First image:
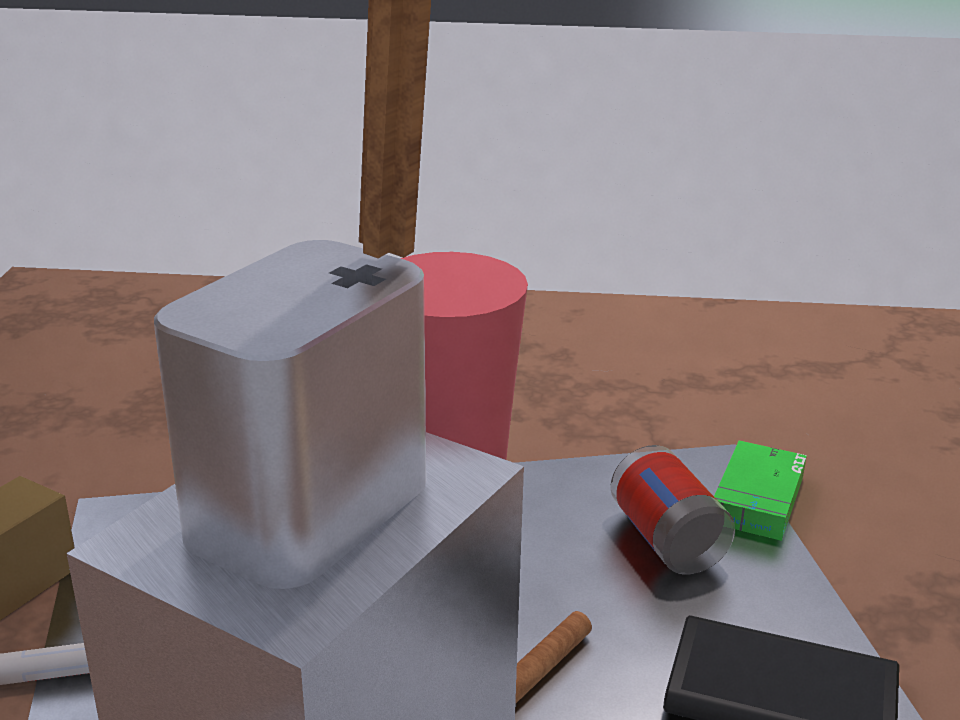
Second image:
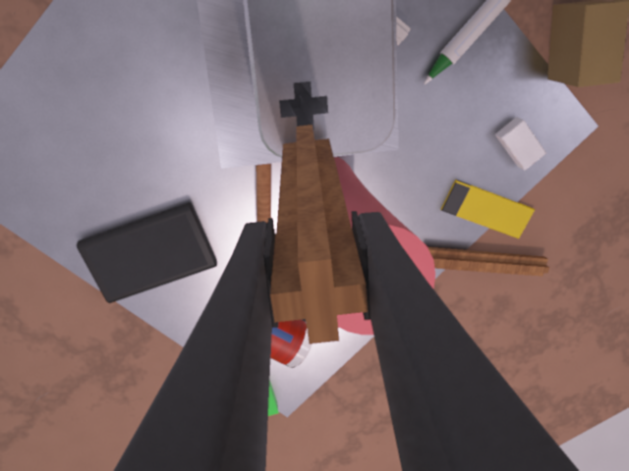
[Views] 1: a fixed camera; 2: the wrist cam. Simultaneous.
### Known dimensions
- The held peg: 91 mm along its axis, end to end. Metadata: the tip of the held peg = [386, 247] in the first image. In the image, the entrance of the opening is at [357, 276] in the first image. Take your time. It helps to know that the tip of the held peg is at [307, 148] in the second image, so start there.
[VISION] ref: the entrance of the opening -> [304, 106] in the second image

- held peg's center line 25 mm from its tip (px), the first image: [391, 153]
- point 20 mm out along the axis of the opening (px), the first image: [354, 199]
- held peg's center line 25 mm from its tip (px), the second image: [309, 173]
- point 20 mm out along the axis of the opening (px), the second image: [311, 119]
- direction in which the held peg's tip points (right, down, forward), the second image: [-0.03, -0.39, 0.92]
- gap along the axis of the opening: 3.9 mm
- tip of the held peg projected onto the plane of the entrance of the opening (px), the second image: [305, 145]
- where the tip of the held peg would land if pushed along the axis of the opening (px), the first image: [386, 261]
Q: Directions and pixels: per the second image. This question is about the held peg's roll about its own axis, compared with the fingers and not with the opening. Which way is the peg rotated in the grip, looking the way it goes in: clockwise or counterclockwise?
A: counterclockwise
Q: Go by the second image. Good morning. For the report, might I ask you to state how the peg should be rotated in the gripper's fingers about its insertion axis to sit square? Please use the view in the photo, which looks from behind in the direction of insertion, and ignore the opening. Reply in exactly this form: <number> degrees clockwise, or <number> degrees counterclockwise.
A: 2.0 degrees clockwise
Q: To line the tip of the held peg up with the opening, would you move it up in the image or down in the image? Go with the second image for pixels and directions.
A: up
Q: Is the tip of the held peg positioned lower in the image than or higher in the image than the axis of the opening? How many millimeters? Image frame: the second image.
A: 11.7 mm lower
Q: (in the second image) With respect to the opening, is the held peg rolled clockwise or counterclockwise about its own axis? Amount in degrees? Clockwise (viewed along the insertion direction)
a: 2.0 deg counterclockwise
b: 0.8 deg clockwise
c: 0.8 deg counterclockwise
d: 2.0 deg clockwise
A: a
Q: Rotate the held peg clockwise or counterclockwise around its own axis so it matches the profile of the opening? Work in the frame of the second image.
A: clockwise
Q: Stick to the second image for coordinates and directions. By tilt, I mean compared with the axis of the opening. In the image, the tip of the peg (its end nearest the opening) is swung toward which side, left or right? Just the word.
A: right
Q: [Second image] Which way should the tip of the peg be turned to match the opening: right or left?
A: Left
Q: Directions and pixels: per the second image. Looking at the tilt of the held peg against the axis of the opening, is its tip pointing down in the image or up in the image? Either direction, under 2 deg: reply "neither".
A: neither
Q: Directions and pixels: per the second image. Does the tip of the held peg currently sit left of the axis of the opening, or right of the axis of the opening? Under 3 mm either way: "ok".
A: ok
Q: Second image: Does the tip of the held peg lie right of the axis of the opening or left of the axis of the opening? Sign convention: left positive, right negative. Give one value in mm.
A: -0.4
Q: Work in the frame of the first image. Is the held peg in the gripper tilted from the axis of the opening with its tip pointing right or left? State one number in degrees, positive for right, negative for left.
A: -4.2
